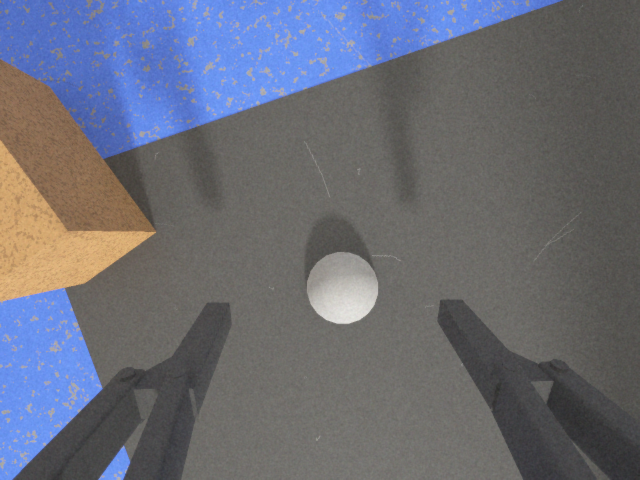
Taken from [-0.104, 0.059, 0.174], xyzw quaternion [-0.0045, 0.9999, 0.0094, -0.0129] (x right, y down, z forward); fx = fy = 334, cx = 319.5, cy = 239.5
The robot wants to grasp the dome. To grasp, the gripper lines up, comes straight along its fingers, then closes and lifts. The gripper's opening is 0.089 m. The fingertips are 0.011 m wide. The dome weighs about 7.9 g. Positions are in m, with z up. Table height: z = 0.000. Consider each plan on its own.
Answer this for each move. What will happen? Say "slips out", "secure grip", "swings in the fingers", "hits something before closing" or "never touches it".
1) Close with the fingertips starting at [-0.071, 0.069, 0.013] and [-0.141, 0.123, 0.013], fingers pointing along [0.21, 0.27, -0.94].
slips out
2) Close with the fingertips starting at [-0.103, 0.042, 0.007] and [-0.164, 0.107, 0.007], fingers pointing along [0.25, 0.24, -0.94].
slips out
